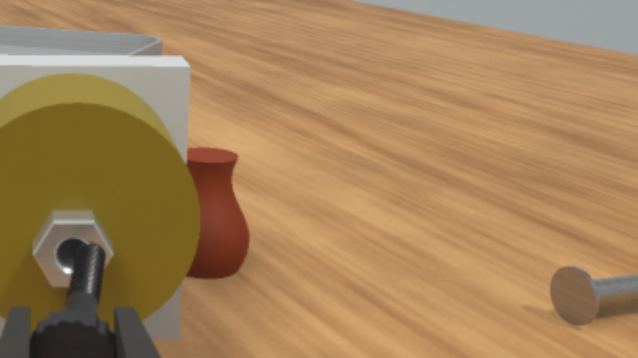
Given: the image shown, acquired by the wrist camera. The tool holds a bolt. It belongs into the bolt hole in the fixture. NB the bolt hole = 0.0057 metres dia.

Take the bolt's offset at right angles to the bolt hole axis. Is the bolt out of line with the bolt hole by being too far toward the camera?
Yes
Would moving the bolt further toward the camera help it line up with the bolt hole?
No
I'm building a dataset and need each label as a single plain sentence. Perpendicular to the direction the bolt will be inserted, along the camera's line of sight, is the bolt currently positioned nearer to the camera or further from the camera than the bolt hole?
It is positioned nearer to the camera.
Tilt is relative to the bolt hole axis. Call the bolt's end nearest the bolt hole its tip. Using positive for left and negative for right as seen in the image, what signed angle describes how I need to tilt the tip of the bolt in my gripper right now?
8°
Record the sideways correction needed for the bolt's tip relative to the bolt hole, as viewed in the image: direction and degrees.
Left, 8°
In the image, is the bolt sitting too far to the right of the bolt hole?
Yes
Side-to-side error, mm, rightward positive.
3 mm
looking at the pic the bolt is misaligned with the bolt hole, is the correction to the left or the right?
to the left
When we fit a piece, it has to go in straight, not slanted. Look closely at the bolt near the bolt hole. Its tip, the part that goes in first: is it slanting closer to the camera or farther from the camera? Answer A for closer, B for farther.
A
